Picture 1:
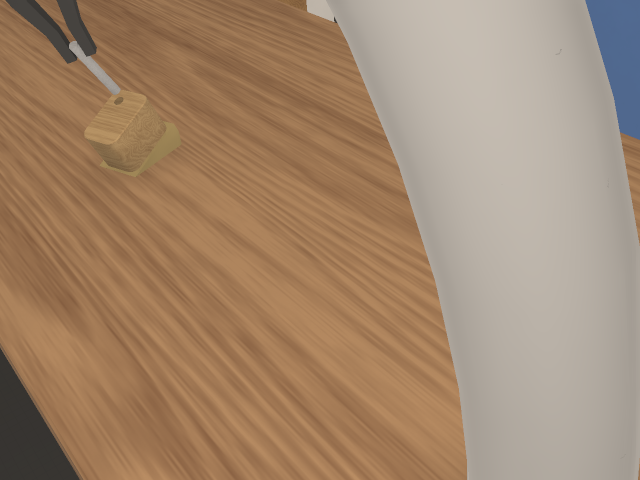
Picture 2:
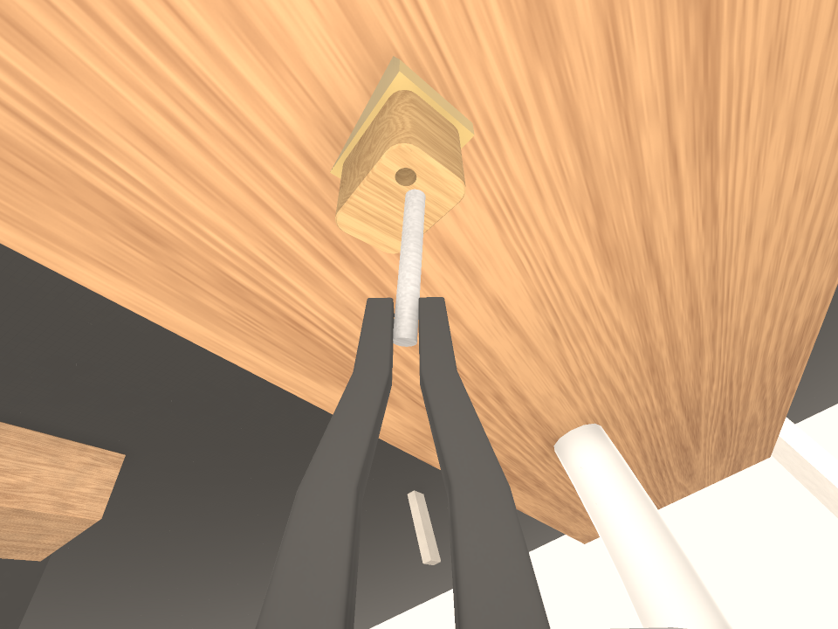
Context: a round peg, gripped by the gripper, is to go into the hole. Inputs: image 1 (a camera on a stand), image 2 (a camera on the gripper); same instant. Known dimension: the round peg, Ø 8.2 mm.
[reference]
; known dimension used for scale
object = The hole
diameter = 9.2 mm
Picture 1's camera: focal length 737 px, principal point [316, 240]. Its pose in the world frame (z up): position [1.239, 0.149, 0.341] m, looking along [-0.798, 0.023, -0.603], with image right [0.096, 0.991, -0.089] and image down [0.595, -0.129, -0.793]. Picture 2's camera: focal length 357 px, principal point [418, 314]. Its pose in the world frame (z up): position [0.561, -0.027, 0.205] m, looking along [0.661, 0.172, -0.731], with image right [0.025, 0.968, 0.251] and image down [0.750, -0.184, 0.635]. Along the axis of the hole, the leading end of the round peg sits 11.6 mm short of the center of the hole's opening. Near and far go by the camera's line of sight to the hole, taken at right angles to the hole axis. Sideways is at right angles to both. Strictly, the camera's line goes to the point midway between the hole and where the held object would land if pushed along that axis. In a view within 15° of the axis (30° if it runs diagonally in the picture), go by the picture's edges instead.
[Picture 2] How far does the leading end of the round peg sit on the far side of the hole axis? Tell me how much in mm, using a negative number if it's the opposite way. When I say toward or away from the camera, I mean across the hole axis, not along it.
0.5

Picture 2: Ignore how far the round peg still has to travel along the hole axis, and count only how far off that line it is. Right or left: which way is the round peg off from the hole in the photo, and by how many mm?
Right, 4.0 mm

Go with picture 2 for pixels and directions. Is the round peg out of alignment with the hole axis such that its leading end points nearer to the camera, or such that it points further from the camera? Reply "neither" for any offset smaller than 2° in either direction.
nearer

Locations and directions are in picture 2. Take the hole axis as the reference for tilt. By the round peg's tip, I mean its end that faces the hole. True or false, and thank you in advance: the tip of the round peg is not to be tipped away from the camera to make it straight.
False

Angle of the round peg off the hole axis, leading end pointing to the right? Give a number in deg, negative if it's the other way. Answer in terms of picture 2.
3.8

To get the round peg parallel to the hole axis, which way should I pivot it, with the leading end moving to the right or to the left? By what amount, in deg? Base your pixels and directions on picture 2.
left, 3.8°
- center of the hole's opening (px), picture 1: [118, 100]
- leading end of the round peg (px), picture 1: [116, 90]
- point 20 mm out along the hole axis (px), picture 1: [107, 85]
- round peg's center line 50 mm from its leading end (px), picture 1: [82, 55]
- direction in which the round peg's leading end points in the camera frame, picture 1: [0.33, 0.42, 0.85]
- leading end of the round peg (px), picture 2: [415, 196]
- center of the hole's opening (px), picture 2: [405, 177]
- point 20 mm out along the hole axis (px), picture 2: [405, 210]
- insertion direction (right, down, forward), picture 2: [-0.02, -0.85, 0.52]
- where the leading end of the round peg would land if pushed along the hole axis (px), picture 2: [415, 178]
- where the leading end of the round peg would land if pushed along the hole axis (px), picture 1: [122, 99]
